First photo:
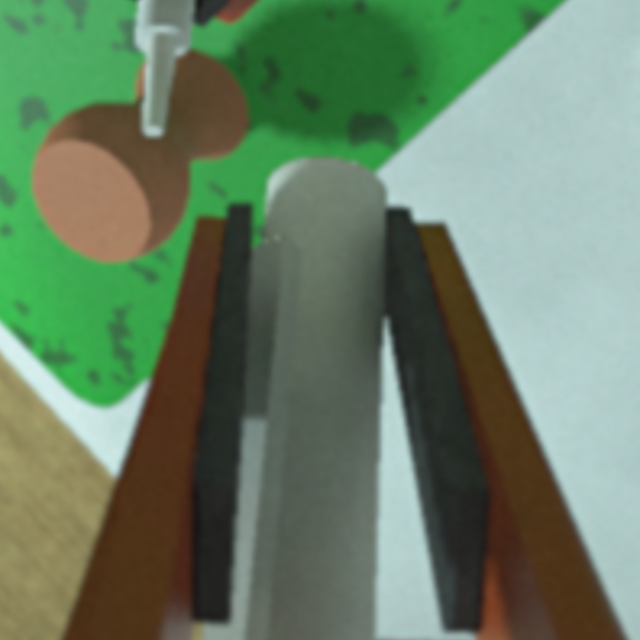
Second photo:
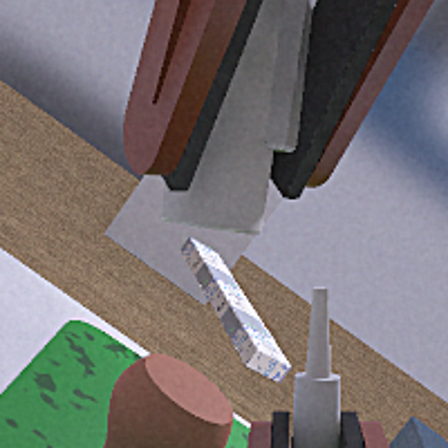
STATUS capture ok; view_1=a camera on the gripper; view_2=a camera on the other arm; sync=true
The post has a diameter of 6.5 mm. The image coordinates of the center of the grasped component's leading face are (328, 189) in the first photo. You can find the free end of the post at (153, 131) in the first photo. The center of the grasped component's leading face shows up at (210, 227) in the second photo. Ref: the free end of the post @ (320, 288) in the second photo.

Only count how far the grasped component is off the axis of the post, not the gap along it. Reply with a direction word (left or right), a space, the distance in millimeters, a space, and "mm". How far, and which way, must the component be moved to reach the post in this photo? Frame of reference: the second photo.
right 13.2 mm
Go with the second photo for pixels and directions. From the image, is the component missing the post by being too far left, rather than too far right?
Yes
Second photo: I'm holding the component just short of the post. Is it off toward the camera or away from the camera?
It's off toward the camera.
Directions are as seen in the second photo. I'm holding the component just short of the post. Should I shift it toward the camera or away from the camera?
I should shift it away from the camera.
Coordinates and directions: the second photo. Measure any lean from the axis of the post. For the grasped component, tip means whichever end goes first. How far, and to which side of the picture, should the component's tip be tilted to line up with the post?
7° to the right
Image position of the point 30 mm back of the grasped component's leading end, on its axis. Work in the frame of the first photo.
(302, 531)
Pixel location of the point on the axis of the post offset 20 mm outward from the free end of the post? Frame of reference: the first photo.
(132, 325)
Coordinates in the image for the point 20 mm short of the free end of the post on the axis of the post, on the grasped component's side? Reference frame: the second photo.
(325, 130)
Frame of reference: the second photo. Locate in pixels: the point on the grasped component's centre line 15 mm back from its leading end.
(230, 91)
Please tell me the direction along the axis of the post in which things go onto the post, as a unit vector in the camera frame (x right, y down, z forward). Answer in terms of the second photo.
[-0.03, 1.00, 0.03]
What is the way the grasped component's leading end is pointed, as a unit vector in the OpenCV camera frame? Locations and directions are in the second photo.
[-0.15, 0.99, 0.05]
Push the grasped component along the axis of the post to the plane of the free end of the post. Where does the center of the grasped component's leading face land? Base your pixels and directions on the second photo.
(209, 293)
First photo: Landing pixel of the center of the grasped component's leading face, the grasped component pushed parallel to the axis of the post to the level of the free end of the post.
(327, 123)
